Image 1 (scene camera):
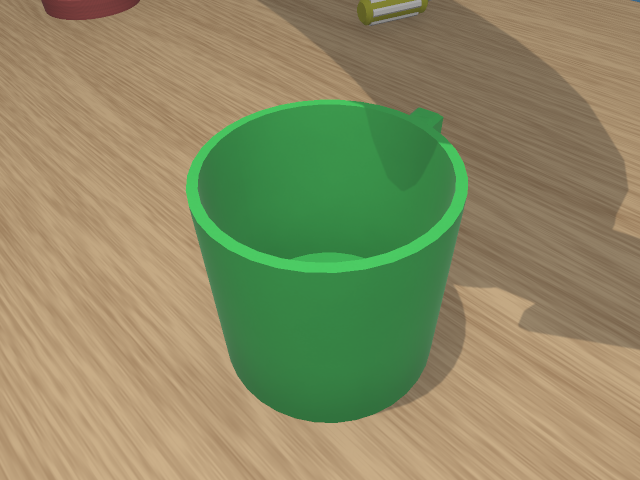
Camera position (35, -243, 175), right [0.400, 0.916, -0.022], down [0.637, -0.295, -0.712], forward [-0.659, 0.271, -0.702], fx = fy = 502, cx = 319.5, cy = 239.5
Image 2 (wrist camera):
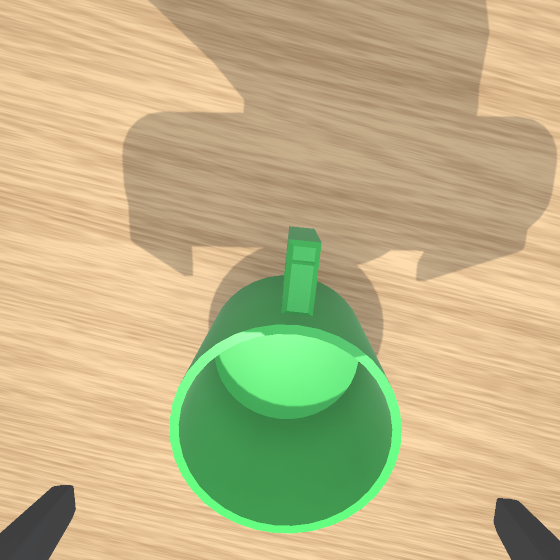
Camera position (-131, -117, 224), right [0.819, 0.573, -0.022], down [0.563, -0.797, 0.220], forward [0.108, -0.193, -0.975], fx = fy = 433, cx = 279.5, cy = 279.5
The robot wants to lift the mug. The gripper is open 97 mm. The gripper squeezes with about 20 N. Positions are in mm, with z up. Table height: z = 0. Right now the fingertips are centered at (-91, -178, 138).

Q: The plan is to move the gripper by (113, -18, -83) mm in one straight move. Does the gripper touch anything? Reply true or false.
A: true
